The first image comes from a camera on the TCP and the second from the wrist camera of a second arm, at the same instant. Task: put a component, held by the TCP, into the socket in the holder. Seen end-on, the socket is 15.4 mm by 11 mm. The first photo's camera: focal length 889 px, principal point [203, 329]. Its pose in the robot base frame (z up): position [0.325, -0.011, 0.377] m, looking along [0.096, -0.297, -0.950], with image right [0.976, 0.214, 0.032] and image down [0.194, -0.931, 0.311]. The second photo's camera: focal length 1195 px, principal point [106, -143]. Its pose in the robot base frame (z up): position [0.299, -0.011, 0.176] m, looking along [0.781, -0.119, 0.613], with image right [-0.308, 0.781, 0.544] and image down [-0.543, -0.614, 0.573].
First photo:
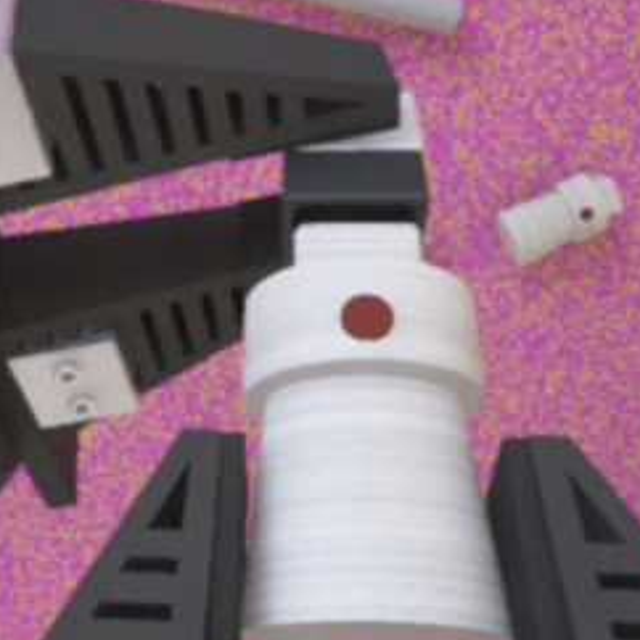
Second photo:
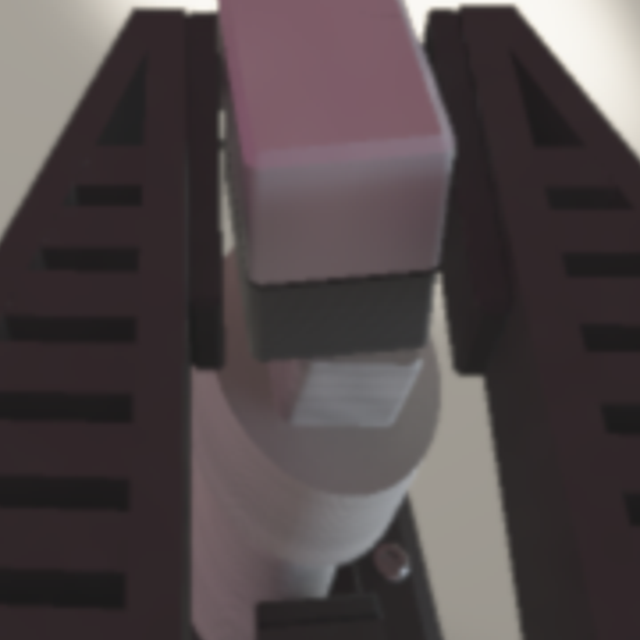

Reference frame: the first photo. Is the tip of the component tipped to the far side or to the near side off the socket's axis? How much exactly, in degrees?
Near side, 12°

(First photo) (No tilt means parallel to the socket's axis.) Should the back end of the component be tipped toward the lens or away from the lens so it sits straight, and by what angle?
Toward the lens, 12°

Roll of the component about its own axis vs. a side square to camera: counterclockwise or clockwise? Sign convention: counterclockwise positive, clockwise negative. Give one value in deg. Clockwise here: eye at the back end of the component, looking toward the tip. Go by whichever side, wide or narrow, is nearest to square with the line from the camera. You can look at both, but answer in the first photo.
-5

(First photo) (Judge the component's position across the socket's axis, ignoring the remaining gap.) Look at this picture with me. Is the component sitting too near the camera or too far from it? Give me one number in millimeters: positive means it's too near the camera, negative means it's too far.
+2.2 mm

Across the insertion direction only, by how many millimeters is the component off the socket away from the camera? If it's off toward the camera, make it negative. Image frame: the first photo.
-2.2 mm
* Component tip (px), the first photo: [354, 248]
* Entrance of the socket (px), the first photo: [352, 238]
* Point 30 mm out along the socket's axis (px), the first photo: [363, 425]
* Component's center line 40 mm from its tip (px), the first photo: [370, 570]
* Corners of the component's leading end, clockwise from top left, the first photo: [297, 224], [417, 223], [408, 271], [297, 272]
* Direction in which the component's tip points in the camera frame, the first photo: [0.05, -0.85, 0.52]
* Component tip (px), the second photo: [345, 286]
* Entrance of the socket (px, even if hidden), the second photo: [319, 256]
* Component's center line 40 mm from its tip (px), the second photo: [256, 509]
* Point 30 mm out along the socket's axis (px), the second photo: [314, 442]
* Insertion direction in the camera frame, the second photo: [-0.09, -0.80, -0.59]
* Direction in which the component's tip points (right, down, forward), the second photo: [0.11, -0.80, -0.59]
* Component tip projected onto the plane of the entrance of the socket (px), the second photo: [347, 254]
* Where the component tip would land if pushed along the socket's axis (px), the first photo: [353, 225]
